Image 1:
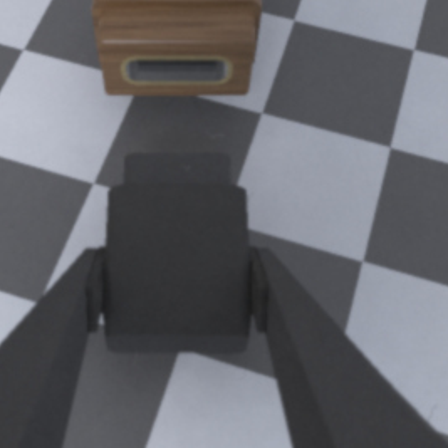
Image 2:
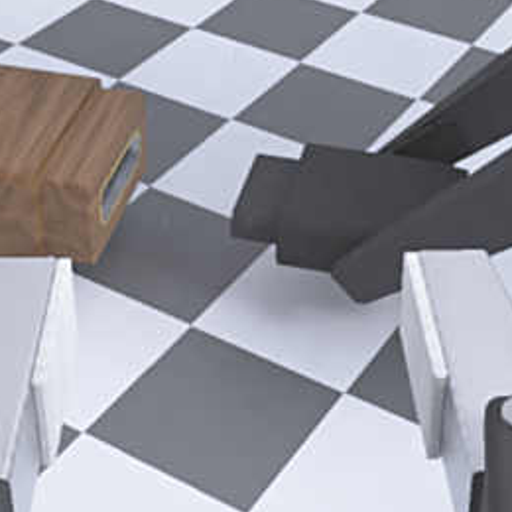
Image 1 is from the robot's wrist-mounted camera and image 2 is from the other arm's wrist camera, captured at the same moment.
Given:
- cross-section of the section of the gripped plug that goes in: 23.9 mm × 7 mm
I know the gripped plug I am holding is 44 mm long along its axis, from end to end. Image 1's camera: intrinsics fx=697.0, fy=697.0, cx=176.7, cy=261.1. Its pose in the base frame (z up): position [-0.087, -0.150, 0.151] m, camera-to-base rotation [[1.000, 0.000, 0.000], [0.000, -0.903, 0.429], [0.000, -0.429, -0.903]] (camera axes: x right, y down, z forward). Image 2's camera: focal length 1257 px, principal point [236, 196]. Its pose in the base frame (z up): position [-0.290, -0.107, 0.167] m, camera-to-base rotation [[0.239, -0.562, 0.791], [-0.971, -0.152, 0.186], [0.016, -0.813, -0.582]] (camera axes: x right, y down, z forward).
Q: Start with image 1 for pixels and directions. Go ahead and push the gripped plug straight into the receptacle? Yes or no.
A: Yes. It's lined up and straight, so guide it straight in.
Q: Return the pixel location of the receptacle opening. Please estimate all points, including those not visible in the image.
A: [176, 70]
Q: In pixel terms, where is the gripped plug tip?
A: [177, 161]
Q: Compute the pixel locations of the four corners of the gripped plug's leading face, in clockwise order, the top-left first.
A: [123, 152], [231, 152], [229, 169], [125, 169]
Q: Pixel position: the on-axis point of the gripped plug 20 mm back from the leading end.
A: [177, 239]
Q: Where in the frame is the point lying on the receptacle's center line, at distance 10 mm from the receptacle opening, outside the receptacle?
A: [176, 103]
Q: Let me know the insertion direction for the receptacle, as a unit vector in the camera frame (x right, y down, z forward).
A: [0.00, -0.90, 0.43]
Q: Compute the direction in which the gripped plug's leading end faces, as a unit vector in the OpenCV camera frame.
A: [0.00, -0.90, 0.43]
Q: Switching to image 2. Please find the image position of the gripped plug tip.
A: [244, 194]
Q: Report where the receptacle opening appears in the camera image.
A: [121, 176]
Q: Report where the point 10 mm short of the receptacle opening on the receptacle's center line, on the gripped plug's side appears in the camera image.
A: [167, 183]
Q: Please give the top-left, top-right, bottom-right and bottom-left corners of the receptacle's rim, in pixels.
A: [138, 129], [139, 159], [102, 225], [100, 194]
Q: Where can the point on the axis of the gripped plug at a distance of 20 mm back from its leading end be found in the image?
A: [341, 209]
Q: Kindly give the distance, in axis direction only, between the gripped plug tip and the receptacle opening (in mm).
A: 26.2
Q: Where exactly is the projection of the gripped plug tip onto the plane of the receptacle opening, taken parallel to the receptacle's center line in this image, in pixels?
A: [121, 174]
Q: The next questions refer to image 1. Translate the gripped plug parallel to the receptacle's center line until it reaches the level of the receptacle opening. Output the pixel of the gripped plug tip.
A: [177, 70]
